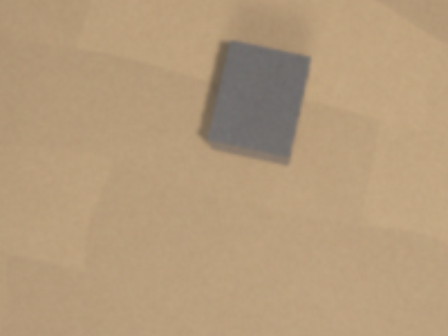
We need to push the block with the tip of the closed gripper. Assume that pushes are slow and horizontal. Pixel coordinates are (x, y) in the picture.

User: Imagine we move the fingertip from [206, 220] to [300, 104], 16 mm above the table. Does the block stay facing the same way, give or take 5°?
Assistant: No
